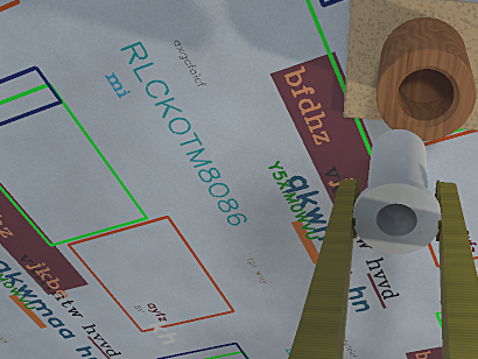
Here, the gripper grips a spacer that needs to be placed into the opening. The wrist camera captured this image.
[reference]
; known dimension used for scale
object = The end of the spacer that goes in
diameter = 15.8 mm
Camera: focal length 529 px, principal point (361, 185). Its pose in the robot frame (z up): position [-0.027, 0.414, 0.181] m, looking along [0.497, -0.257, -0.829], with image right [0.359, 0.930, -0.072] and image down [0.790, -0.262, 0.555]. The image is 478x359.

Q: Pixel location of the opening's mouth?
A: (425, 97)
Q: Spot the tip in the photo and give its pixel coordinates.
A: (398, 153)
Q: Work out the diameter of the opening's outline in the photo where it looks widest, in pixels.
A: 57
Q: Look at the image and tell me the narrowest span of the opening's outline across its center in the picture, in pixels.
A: 52
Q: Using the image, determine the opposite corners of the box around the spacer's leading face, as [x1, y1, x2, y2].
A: [371, 129, 425, 176]
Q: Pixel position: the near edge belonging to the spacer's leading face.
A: (397, 129)
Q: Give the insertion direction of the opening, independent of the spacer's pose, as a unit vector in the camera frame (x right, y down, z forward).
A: [0.07, -0.55, 0.83]
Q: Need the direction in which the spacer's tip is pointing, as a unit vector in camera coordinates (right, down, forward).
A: [0.07, -0.55, 0.83]
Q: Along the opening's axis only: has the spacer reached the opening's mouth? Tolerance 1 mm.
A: no
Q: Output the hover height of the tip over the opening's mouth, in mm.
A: 12.8
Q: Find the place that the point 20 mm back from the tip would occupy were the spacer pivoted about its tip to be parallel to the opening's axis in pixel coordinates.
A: (397, 192)
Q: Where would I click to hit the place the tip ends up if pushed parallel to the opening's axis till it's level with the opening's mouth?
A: (399, 132)
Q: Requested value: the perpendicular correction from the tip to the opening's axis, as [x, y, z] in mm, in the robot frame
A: [-8.5, 11.3, 0.0]
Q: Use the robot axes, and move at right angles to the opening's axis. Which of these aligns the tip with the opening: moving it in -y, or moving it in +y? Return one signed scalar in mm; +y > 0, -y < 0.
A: 11.3
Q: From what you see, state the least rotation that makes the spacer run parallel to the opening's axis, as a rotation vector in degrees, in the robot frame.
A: [0, 0, 0]
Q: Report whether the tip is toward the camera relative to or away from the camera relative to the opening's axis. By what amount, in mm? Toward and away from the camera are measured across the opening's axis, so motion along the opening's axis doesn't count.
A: 11.5 mm away
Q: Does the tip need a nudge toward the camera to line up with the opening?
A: yes
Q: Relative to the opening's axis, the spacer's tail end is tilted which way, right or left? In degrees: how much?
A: 0 deg
